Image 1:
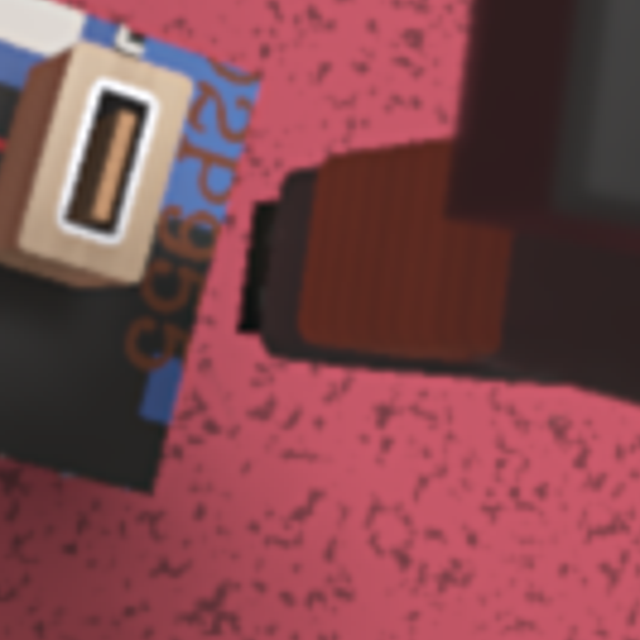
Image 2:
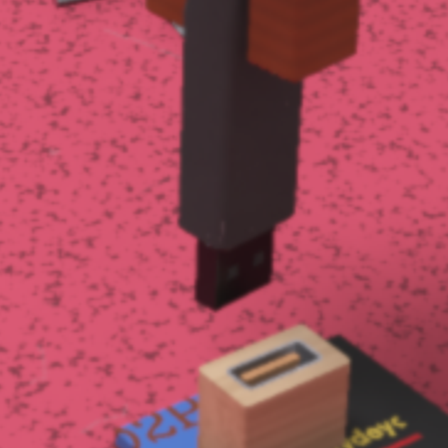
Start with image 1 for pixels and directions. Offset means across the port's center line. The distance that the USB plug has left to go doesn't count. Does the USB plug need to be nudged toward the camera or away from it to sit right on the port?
Toward it

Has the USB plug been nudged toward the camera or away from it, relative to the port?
Away from it

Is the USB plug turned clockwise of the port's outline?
No.

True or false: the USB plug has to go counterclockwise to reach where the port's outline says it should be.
False.

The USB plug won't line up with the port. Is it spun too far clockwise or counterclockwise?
It's spun 8° too far counterclockwise.

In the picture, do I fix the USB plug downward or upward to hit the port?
Fix it upward in the picture.
